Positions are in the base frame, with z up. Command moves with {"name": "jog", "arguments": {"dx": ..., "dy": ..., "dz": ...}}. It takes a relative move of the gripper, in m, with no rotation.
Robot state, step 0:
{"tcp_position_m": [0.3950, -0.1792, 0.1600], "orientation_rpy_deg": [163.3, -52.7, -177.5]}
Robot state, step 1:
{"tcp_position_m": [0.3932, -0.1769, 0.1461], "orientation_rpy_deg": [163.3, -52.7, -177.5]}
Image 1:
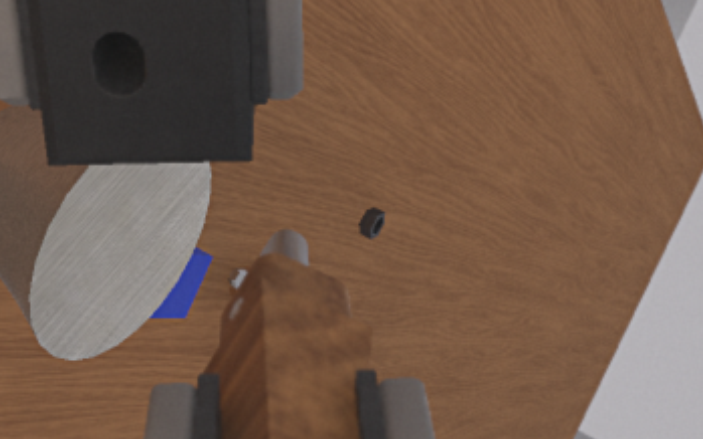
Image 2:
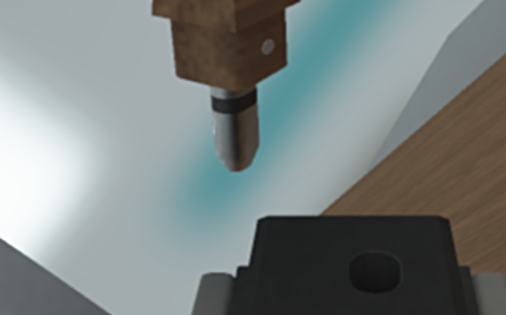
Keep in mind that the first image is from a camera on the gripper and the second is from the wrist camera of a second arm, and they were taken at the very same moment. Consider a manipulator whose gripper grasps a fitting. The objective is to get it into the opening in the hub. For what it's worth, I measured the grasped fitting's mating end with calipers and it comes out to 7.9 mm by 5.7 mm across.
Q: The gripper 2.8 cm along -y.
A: {"name": "jog", "arguments": {"dx": 0.0000, "dy": -0.0280, "dz": 0.0000}}

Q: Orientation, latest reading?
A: [163.3, -52.7, -177.5]

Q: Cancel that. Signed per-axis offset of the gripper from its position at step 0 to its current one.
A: [-0.0018, 0.0023, -0.0139]
